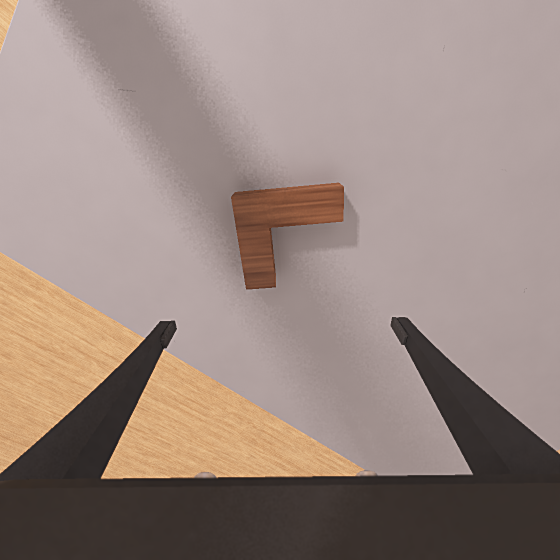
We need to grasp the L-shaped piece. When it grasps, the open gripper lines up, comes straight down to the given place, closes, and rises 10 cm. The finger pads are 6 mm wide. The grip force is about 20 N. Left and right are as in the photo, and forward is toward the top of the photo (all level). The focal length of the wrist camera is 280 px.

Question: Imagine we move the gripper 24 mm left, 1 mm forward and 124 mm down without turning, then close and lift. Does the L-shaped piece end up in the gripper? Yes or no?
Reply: Yes

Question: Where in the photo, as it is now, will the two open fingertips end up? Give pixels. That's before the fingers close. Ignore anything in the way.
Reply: (194, 240) and (315, 238)

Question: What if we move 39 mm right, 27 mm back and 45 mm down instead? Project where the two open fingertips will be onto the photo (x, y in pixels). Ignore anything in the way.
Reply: (261, 317) and (417, 315)

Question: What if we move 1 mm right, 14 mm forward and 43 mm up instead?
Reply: (130, 363) and (444, 359)

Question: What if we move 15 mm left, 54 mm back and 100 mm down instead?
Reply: (206, 307) and (324, 305)

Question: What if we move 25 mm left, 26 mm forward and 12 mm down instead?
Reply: (125, 267) and (340, 264)
